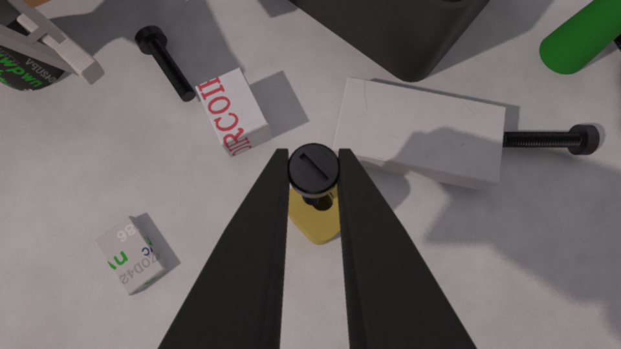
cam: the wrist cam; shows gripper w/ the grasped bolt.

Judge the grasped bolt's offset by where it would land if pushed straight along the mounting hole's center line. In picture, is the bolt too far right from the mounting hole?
No
